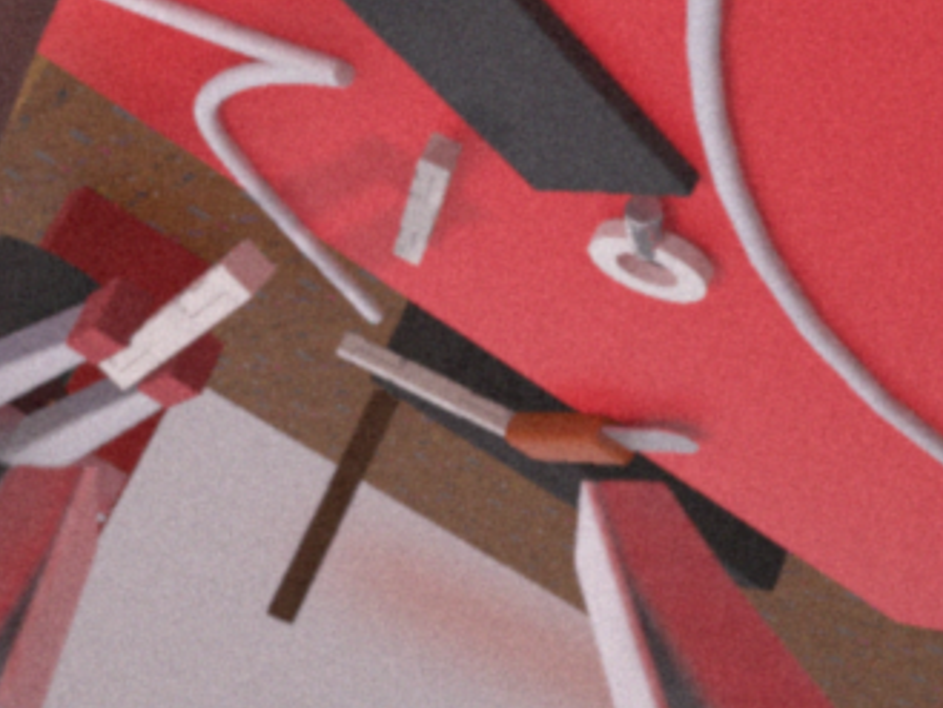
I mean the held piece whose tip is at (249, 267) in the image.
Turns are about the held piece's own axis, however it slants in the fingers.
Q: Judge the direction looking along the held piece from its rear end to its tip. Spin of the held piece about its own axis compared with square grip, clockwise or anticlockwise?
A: Anticlockwise
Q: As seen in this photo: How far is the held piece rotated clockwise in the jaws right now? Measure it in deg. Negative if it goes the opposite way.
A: +17
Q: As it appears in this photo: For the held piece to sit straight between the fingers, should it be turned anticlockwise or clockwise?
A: Anticlockwise
